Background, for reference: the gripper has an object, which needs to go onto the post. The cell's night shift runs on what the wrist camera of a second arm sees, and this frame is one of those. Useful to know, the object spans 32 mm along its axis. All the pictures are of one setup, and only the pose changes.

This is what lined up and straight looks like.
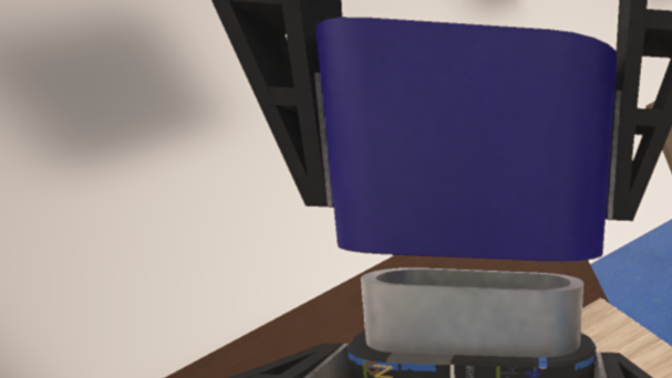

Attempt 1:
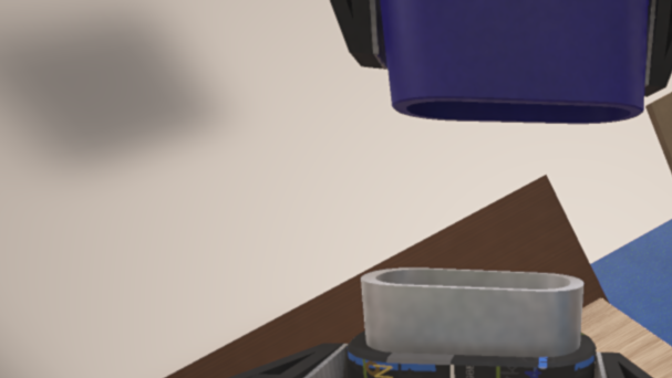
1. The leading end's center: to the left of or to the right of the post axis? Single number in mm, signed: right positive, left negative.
+8
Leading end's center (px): (522, 113)
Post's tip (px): (476, 278)

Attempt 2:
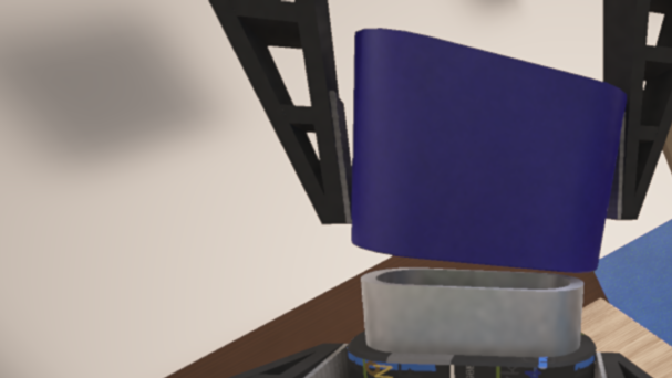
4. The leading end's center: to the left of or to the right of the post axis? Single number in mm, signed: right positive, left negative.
+1
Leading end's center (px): (483, 254)
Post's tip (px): (476, 278)
